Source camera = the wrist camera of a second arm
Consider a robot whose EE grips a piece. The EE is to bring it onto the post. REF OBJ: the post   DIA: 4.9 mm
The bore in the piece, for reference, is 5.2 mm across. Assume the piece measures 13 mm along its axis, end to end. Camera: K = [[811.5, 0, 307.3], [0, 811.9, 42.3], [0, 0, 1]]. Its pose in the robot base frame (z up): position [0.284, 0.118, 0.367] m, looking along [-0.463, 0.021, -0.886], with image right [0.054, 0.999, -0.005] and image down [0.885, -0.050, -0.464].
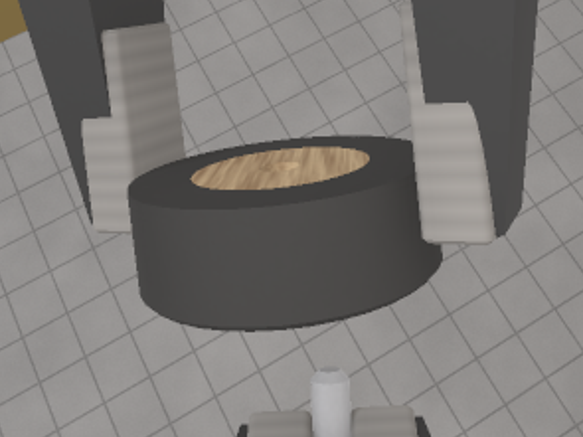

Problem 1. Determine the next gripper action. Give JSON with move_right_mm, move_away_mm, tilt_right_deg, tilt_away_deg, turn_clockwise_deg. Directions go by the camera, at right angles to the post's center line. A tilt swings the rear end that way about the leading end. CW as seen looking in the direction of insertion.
{"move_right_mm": 4.2, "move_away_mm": 2.1, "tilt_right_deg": 4, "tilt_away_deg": 11, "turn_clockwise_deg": 0}

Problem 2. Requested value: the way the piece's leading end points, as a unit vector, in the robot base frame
[0.86, 0.06, -0.51]

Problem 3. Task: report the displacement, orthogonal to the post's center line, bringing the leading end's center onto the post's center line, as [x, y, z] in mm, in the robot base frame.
[-0.7, 4.2, -2.0]

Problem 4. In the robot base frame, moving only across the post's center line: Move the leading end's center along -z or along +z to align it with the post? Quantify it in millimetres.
-z, 2 mm

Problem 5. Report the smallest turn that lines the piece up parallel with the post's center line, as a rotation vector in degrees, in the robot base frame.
[-1, -11, -4]

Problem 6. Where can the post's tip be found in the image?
[329, 369]

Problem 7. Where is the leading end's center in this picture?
[292, 270]

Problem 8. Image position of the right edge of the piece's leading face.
[440, 253]

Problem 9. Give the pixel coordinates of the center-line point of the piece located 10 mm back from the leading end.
[283, 192]

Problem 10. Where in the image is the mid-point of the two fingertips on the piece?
[292, 222]

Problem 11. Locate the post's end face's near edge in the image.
[329, 372]

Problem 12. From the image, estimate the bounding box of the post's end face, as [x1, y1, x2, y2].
[319, 366, 339, 372]

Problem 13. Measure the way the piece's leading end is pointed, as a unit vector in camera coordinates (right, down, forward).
[0.11, 0.99, 0.06]

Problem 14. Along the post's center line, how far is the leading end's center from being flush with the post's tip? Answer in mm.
13 mm

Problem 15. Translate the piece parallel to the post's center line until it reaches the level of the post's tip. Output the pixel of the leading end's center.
[296, 375]

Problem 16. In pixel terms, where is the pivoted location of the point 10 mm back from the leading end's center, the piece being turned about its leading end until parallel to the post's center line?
[288, 189]

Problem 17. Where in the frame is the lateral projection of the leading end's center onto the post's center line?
[324, 266]

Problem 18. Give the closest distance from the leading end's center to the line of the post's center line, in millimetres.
5 mm
